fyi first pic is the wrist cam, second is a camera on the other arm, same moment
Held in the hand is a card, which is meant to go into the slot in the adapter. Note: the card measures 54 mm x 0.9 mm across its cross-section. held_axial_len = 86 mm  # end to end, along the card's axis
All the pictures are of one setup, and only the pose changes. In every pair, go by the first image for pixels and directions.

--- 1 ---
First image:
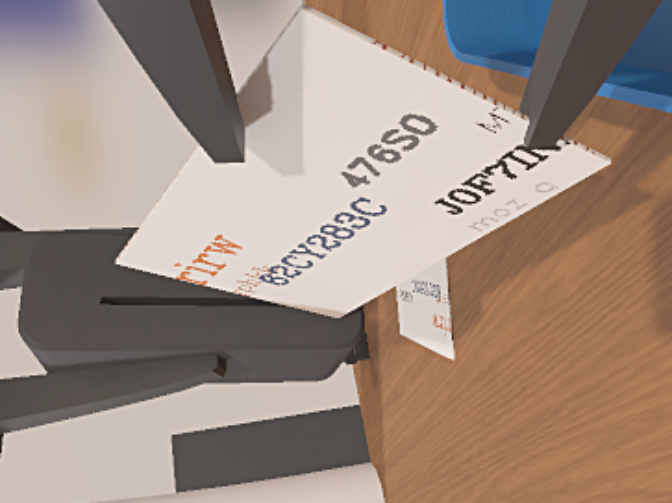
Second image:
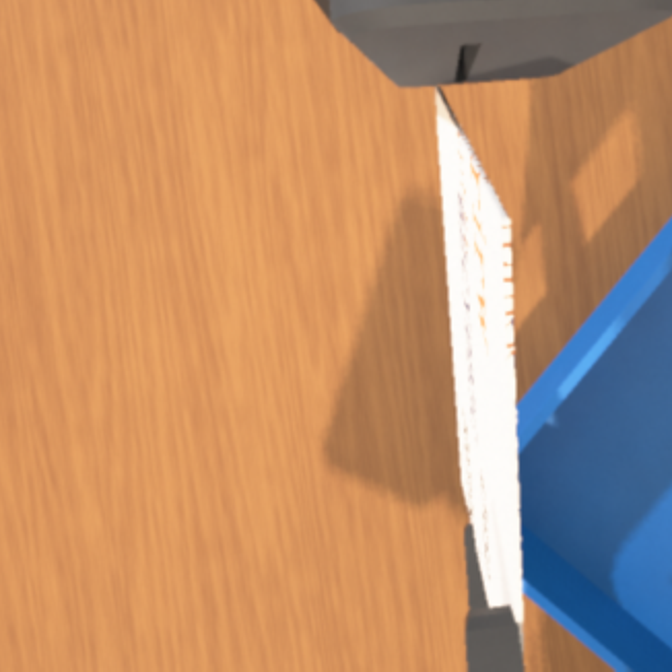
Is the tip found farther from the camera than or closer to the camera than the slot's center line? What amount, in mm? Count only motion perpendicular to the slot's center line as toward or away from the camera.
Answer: closer, 0.4 mm

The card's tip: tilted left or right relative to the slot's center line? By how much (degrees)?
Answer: left, 19°

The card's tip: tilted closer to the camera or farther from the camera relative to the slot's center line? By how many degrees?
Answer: closer, 2°

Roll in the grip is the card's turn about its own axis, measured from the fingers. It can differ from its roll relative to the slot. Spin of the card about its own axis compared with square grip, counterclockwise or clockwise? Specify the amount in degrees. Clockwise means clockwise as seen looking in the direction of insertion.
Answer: clockwise, 7°

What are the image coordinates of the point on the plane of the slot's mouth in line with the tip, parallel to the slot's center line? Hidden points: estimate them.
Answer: [234, 304]

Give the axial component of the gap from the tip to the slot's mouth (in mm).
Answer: 9.0 mm

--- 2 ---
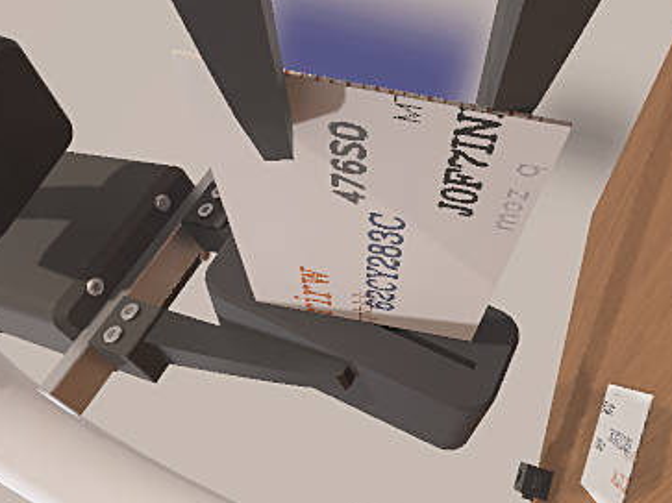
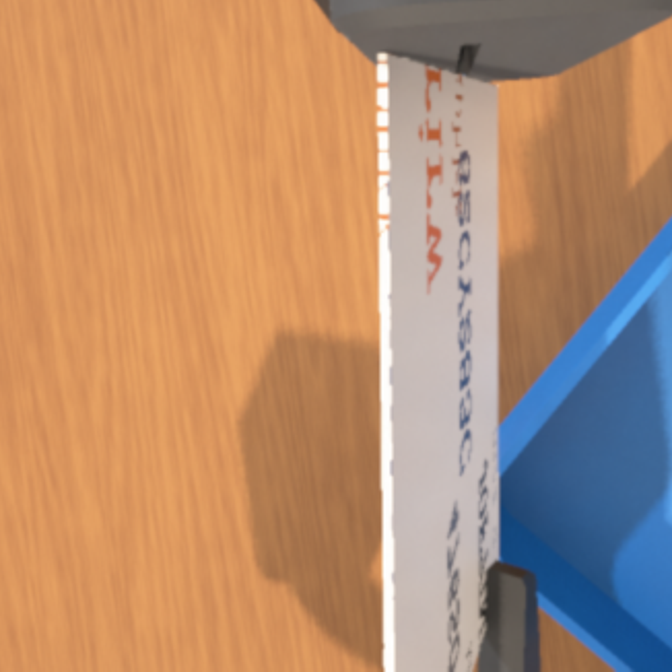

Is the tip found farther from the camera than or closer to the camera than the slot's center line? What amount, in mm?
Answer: closer, 0.6 mm

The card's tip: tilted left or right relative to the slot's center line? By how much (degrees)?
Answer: right, 1°

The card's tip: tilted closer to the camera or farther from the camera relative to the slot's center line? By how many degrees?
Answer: farther, 4°

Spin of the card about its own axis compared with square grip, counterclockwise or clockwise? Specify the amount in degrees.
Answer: clockwise, 15°

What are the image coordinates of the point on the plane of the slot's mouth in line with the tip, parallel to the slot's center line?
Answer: [363, 320]

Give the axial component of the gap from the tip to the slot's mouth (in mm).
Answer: 0.7 mm

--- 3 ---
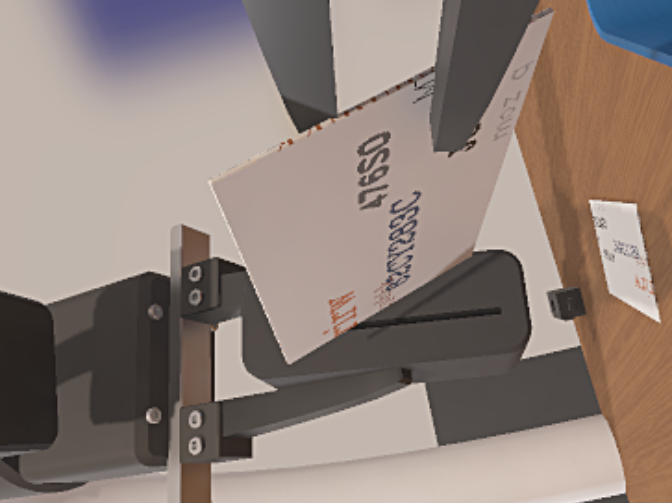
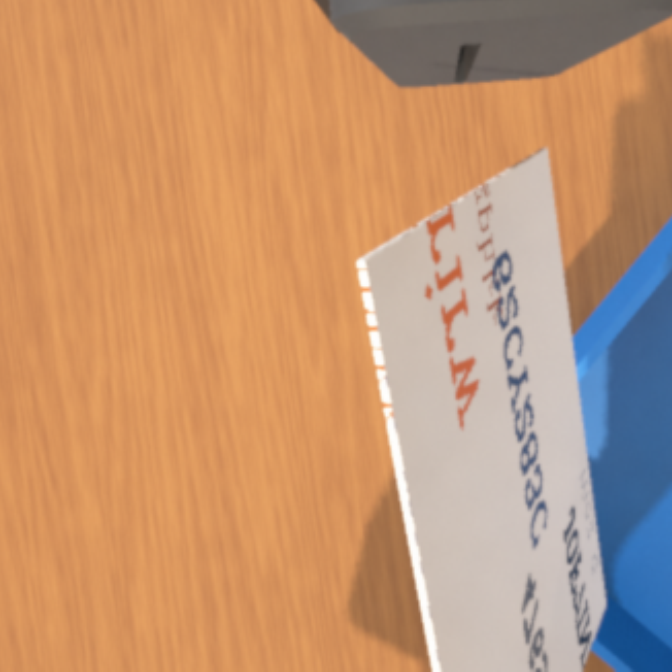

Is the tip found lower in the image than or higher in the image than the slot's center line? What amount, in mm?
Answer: lower, 0.2 mm

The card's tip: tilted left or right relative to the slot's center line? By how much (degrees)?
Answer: left, 7°

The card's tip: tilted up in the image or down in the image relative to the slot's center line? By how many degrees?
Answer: down, 5°

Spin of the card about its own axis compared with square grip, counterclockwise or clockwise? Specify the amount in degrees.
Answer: counterclockwise, 28°

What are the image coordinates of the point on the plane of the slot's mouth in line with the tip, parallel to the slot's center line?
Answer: [389, 322]

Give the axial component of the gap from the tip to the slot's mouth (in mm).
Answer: 15.9 mm

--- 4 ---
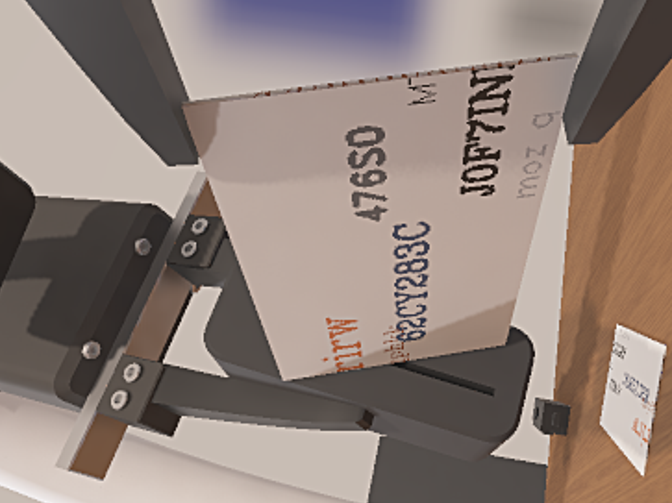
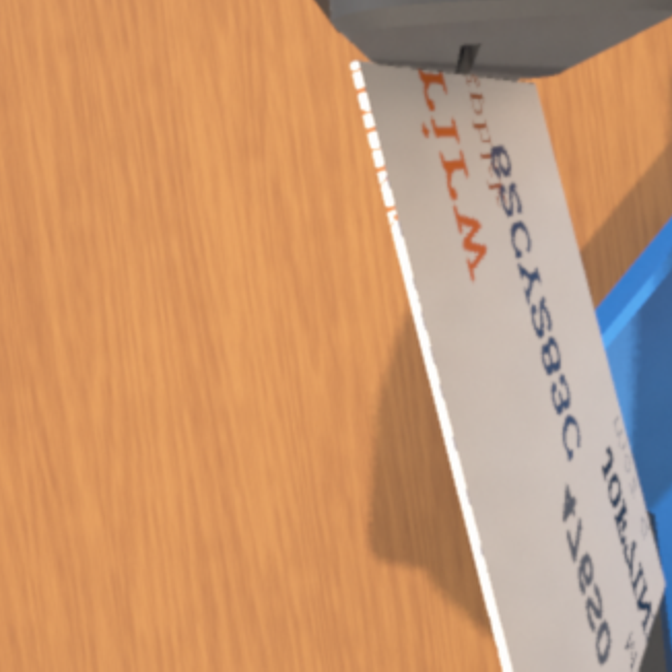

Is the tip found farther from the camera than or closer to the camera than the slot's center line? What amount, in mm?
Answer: closer, 0.4 mm

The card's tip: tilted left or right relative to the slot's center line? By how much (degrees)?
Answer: right, 4°

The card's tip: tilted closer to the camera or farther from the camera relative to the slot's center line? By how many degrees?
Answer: closer, 11°

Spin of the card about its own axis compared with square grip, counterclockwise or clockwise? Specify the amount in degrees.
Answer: counterclockwise, 4°

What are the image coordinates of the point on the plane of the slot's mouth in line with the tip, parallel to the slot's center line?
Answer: [395, 362]

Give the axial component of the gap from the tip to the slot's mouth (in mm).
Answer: 0.7 mm

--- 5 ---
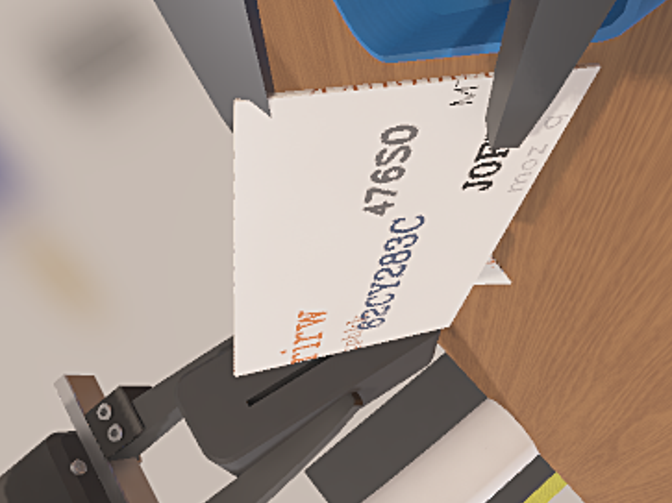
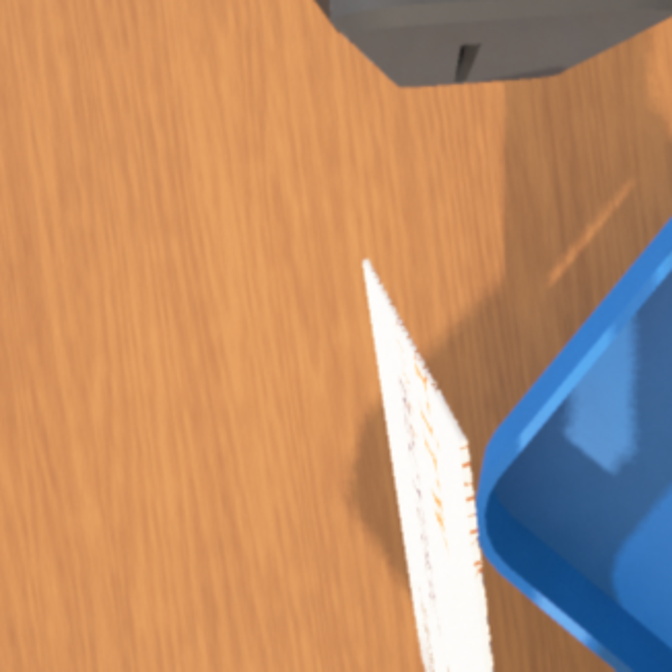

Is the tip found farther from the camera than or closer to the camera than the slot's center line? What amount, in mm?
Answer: closer, 10.2 mm

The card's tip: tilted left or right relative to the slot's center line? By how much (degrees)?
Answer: left, 11°

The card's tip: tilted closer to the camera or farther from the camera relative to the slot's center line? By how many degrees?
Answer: closer, 6°

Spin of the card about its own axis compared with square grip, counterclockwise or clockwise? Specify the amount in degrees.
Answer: counterclockwise, 14°

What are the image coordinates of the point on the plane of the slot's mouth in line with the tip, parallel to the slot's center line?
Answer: [352, 383]

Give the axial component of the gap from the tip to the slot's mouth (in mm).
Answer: 33.8 mm

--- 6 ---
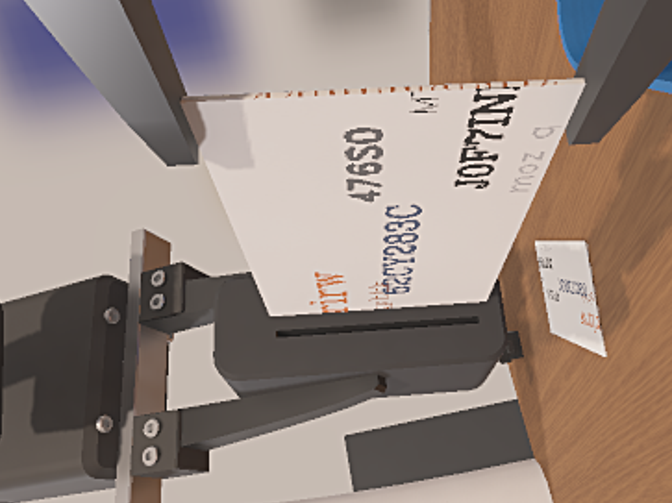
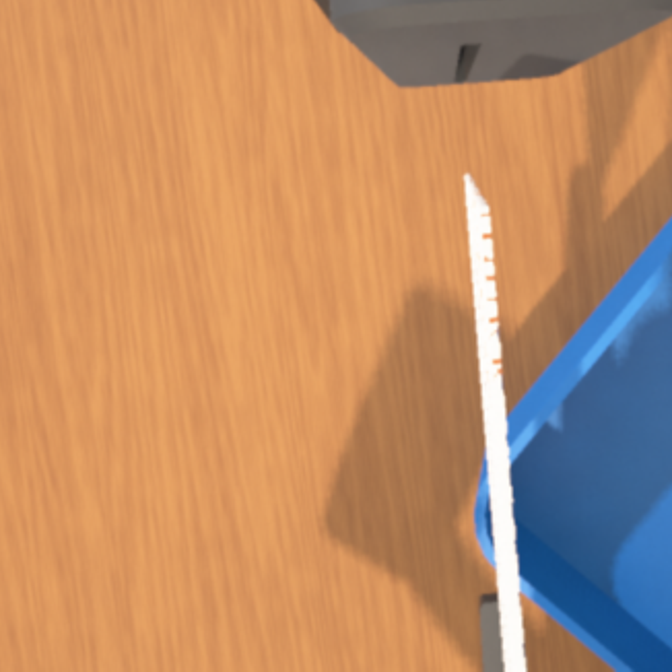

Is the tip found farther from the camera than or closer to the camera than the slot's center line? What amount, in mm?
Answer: 0.0 mm

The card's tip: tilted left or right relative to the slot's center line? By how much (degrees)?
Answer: 0°

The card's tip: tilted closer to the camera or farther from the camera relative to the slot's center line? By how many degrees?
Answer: 0°

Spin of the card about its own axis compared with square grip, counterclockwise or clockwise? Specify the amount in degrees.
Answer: 0°

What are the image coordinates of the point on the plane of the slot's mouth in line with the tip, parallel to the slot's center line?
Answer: [378, 326]

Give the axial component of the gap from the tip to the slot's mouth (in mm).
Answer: 15.6 mm
